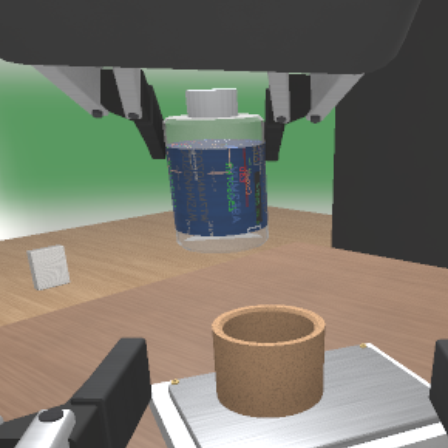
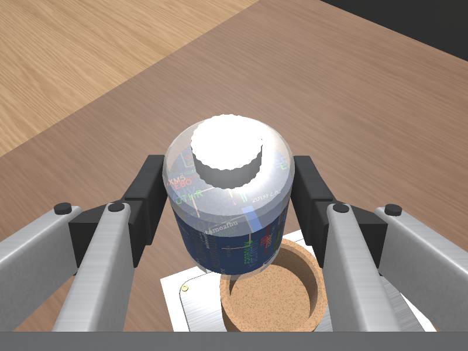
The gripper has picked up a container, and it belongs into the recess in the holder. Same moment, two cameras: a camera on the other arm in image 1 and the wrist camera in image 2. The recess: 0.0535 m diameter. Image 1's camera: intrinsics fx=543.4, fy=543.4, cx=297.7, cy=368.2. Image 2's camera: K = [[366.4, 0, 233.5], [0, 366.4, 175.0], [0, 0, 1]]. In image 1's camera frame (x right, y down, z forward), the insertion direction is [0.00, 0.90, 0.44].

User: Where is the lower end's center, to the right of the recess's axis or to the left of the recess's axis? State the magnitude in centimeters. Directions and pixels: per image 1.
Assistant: 2.38 cm left
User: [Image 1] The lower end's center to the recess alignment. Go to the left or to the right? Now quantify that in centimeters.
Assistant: 2.38 cm right
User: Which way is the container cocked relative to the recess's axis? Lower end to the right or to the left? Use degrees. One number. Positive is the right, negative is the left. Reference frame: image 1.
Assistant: +1
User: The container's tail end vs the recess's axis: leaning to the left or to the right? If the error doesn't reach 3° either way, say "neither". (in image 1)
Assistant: neither
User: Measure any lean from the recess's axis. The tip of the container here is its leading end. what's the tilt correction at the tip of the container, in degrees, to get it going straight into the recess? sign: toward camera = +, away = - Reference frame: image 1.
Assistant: +2°
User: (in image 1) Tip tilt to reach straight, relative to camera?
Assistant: 2° toward the camera.
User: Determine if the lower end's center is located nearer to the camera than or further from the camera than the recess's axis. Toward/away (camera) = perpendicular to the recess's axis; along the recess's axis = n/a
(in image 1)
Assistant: Further
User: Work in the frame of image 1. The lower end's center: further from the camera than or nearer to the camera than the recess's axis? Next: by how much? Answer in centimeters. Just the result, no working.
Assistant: 1.19 cm further
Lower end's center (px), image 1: [223, 241]
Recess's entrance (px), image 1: [268, 323]
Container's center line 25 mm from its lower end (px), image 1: [219, 195]
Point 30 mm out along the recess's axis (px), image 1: [267, 272]
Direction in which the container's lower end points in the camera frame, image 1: [0.02, 0.88, 0.47]
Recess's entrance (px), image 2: [273, 285]
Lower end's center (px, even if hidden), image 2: [233, 233]
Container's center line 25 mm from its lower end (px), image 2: [231, 210]
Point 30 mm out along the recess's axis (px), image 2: [278, 265]
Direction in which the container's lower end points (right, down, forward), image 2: [0.03, 0.56, 0.83]
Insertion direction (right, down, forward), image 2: [0.00, 0.59, 0.80]
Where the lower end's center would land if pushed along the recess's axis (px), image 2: [233, 267]
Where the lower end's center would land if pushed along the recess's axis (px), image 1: [227, 317]
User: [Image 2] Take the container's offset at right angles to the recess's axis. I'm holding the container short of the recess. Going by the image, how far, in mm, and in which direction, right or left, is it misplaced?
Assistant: 25.3 mm, left
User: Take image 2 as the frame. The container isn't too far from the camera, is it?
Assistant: Yes, it is.
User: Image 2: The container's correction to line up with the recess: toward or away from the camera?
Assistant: Toward
